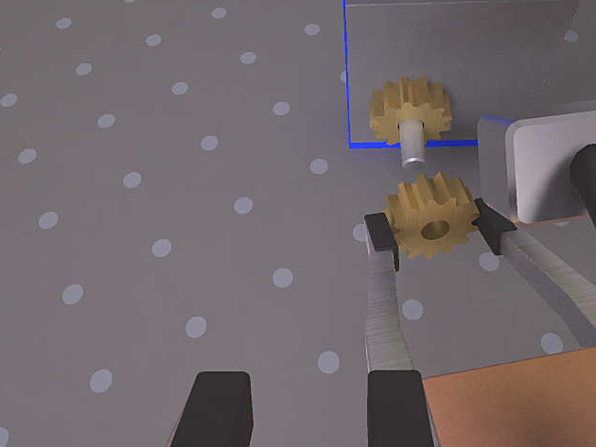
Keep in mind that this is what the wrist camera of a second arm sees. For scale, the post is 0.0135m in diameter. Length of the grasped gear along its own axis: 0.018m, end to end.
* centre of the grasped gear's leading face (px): [425, 203]
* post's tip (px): [414, 165]
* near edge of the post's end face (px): [414, 160]
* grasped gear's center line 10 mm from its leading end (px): [430, 217]
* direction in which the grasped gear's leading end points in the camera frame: [-0.17, -0.66, 0.73]
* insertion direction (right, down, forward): [-0.02, -0.85, 0.52]
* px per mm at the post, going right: 1.8
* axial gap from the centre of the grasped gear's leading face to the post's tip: 24 mm
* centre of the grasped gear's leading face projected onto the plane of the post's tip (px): [421, 165]
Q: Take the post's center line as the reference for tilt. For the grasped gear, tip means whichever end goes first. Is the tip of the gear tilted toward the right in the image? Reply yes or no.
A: no
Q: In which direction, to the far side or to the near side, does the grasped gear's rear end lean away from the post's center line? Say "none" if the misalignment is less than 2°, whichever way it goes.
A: near side
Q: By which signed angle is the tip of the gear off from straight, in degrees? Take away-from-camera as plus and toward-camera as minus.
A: +15°
